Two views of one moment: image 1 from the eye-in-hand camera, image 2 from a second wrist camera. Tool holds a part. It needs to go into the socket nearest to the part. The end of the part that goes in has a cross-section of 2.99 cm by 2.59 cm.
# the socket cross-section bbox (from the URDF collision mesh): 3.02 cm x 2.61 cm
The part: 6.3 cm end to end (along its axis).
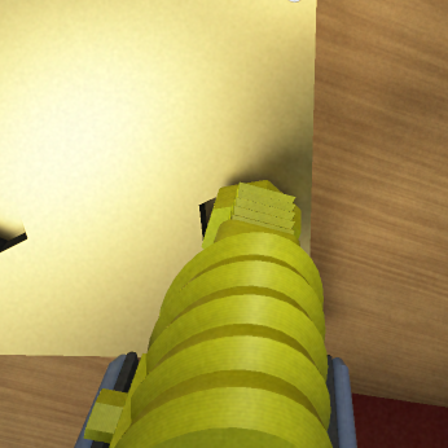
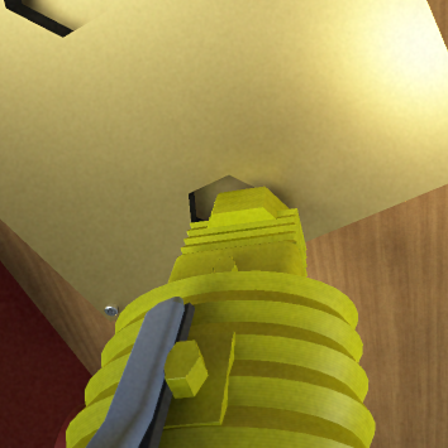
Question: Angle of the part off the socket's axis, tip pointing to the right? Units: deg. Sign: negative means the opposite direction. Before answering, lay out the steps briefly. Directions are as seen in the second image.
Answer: Tip at (251, 219)
50 mm back along its center line: (221, 415)
If it were straight, that would be at (223, 414)
The difference has a component of 2.1 px to the left
At about 5.21 px/mm, that's 2.1 / 5.21 = 0.4 mm
Its rear end leans asin(0.4 / 50) = 0° that way
Final answer: 0
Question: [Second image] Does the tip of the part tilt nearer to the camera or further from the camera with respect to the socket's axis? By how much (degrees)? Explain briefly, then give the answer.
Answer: If it were straight, the part would be seen about 44° from end-on
It's seen about 45° from end-on
Its rear end leans 45 - 44 = 1° further from the camera, so its tip points nearer to the camera
Final answer: nearer, 1°
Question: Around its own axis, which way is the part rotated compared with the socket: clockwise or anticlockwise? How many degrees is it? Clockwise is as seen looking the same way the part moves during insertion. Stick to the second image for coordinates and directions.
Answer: clockwise, 18°
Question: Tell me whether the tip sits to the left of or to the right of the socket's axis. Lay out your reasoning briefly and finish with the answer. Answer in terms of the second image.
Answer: Tip at (251, 219), socket at (230, 213)
Gap along the axis ≈ 1.3 mm
Pushed straight in, it lands at (251, 216)
Its miss has a component of 21.5 px to the right
Scale that way ≈ 3.1 px/mm
Offset = 21.5 / 3.1 = 6.9 mm
Final answer: right
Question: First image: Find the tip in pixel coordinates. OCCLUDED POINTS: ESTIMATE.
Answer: (254, 214)
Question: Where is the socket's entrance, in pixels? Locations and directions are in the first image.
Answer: (241, 224)
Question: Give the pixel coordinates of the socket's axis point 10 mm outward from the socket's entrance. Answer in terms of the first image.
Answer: (236, 250)
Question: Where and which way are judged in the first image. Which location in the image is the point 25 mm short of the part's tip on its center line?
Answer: (243, 289)
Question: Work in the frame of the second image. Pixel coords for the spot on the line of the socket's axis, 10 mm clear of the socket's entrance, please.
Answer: (225, 237)
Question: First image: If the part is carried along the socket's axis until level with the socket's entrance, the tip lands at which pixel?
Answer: (254, 211)
